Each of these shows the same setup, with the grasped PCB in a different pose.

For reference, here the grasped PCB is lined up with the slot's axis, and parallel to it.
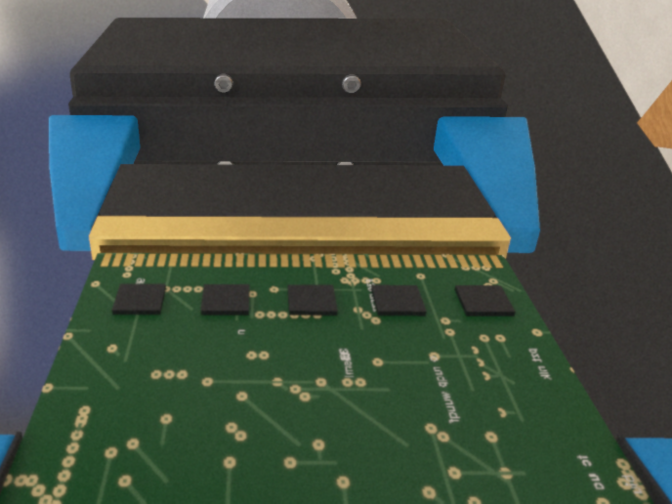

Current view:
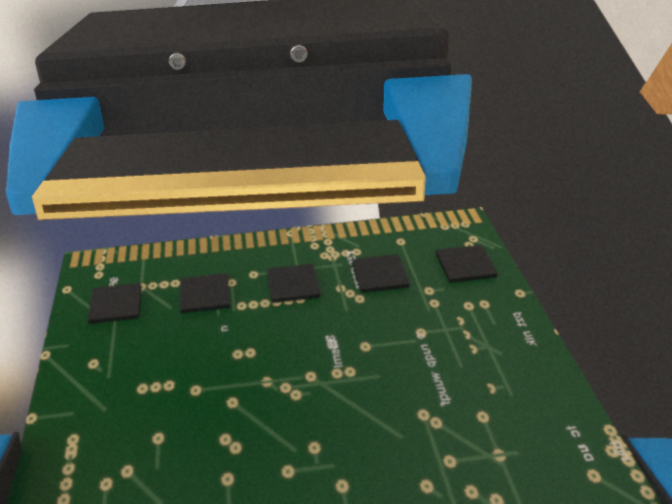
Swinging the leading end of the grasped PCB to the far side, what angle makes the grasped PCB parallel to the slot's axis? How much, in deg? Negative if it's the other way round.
+9
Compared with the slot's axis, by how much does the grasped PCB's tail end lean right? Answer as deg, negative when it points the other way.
+8
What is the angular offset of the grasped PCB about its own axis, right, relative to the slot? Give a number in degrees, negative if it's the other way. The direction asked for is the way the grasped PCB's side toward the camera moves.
+1
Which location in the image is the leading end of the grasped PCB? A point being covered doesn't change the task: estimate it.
[276, 231]
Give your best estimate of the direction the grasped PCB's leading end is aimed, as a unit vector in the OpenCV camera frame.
[-0.10, -0.59, 0.80]

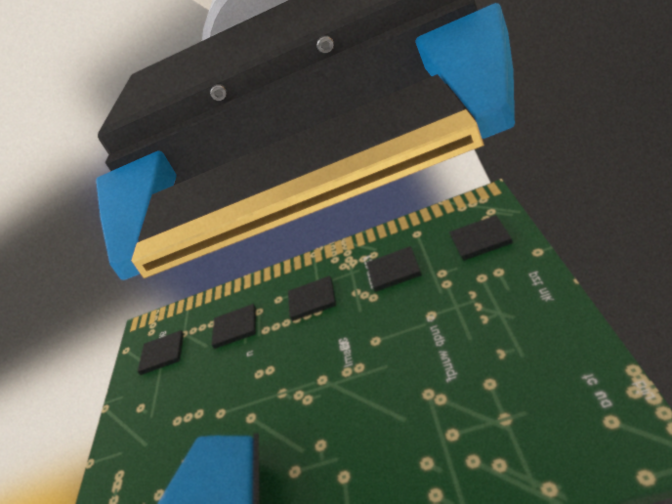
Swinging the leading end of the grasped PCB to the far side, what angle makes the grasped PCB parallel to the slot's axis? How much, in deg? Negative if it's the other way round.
0
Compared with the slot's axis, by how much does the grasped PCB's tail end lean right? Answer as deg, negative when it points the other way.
0
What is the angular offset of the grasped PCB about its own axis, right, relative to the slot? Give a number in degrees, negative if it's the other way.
0
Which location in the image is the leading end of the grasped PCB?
[303, 256]
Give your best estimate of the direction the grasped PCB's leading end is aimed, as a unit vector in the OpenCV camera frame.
[0.00, -0.45, 0.89]

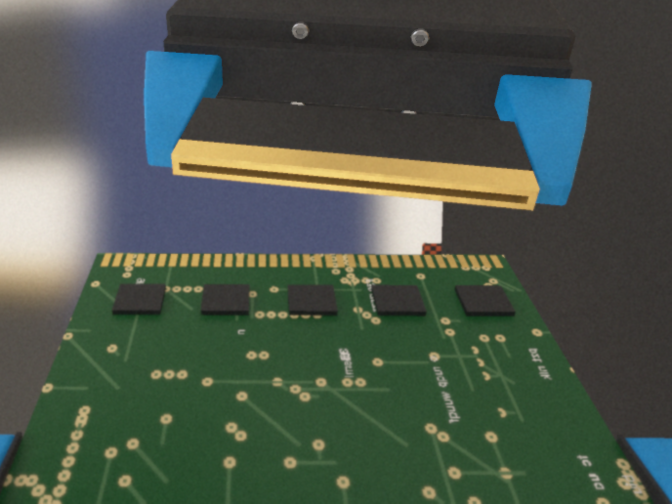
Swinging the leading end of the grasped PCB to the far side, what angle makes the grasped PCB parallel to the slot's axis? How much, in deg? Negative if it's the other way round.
-6
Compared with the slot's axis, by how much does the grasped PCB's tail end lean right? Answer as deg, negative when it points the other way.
+10
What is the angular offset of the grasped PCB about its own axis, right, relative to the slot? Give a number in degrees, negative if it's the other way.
0
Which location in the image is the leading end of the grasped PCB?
[299, 256]
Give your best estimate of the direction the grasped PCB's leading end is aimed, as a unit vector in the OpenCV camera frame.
[0.00, -0.45, 0.89]

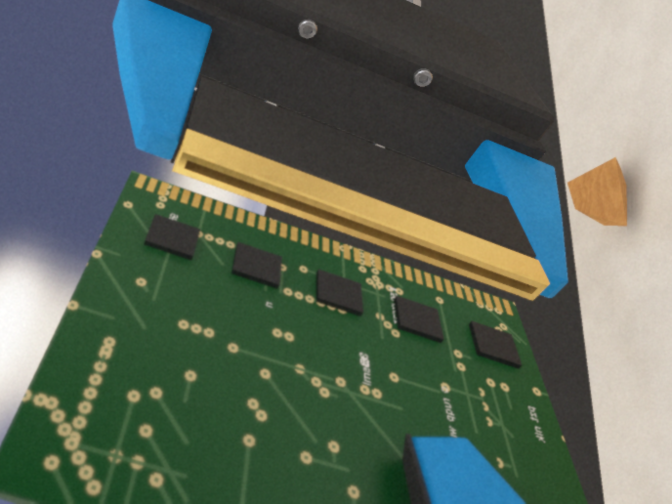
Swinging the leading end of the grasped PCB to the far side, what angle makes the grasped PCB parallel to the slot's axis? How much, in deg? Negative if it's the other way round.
-1
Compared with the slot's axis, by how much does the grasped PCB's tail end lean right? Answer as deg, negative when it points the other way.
-2
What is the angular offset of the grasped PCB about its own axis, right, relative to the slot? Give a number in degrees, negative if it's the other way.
-3
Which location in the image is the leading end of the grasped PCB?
[328, 241]
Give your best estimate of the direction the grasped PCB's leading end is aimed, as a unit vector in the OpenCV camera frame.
[0.09, -0.54, 0.84]

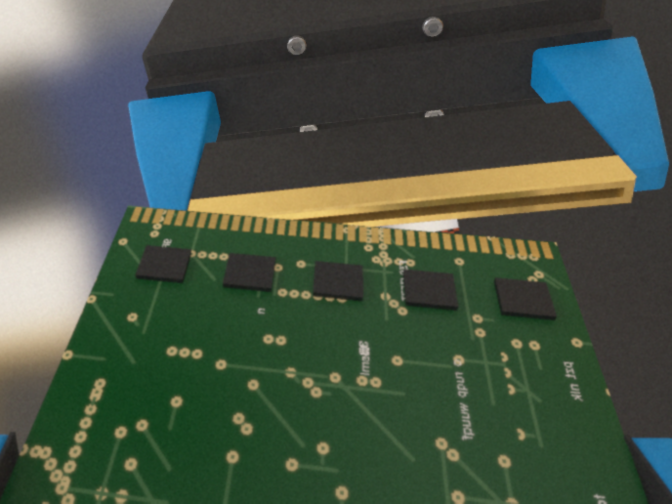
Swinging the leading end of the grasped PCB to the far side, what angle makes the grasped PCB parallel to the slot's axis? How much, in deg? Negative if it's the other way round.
+6
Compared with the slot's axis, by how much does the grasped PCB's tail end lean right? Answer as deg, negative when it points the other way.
-6
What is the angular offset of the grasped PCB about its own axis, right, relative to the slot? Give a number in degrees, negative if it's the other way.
+10
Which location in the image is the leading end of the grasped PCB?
[333, 225]
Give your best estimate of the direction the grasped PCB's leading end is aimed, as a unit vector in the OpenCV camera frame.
[0.13, -0.62, 0.77]

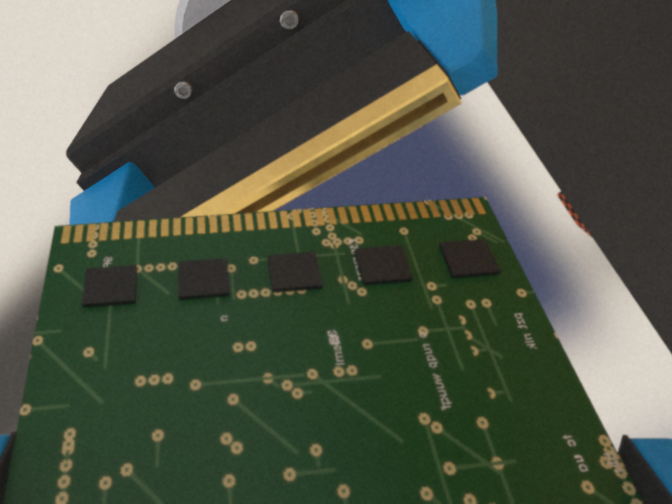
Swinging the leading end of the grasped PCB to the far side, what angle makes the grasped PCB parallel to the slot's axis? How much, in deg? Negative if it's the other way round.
+17
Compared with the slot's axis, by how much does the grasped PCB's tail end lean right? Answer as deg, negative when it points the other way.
+6
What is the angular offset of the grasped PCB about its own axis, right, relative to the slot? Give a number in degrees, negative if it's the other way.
+34
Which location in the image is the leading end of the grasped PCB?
[276, 212]
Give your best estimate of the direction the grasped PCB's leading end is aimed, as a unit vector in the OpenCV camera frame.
[-0.10, -0.69, 0.72]
